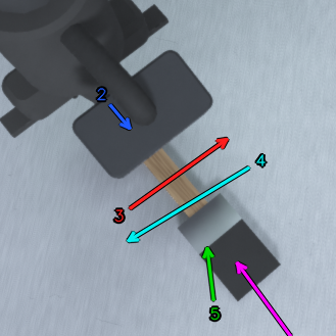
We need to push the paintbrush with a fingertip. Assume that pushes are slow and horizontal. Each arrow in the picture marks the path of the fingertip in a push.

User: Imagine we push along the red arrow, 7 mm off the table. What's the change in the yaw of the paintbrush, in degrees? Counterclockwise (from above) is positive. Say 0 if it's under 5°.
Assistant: -44
